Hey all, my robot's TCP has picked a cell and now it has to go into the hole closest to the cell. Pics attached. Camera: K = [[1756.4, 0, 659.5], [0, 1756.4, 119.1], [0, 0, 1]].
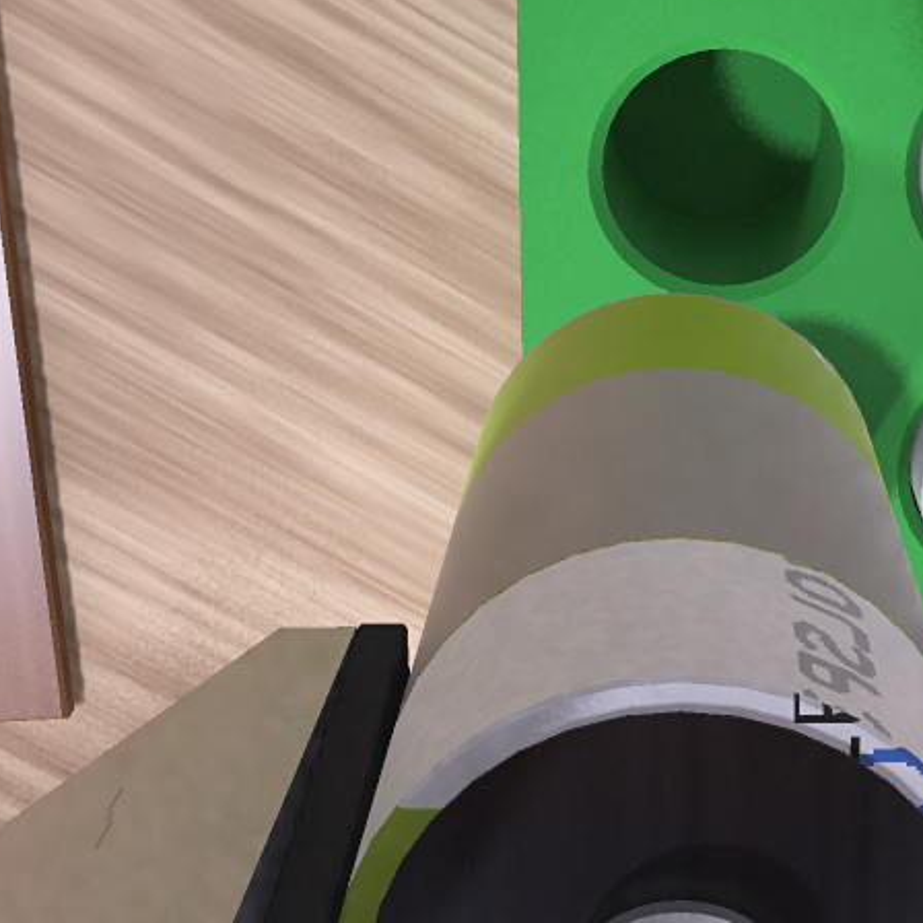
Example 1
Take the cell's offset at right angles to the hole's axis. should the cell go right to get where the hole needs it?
yes
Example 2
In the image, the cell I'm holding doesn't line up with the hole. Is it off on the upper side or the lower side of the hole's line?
lower
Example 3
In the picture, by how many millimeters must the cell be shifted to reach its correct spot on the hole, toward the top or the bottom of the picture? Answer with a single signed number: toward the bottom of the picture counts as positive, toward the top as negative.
-3.1 mm
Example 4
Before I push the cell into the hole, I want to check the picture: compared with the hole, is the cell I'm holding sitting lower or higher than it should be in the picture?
lower
